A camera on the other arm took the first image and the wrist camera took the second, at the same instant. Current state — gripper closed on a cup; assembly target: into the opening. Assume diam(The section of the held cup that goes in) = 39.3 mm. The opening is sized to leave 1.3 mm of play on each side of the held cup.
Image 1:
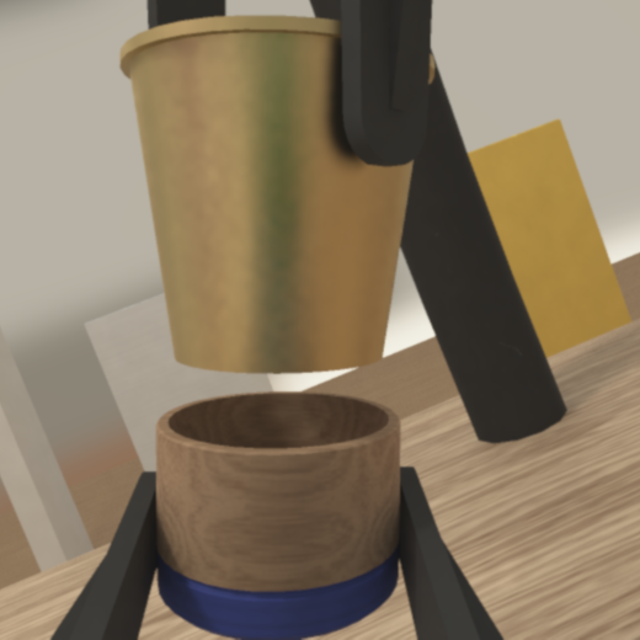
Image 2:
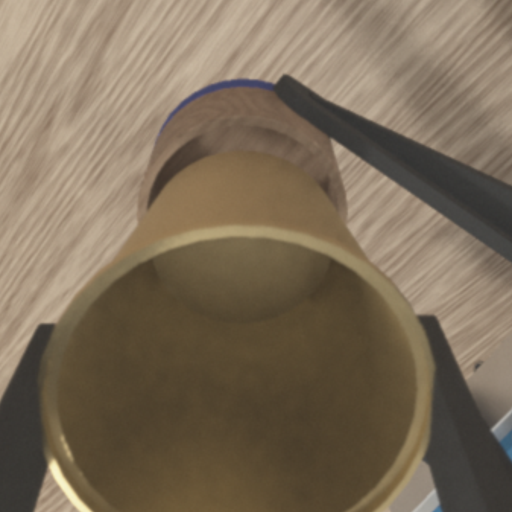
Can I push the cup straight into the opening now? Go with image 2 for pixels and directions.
Yes. It's lined up and straight, so guide it straight in.
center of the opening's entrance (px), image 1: (280,416)
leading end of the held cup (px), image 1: (280,354)
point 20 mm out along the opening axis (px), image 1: (280,312)
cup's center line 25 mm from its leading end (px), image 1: (280,223)
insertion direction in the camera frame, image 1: [-0.01, 1.00, 0.06]
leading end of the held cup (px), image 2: (242,240)
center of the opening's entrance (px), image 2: (243,216)
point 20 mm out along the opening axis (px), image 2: (242,258)
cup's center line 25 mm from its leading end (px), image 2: (241,303)
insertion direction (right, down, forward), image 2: [-0.07, -0.27, 0.96]
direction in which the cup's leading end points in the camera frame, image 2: [-0.07, -0.27, 0.96]
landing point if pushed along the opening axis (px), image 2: (243,216)
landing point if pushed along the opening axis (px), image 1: (280,416)
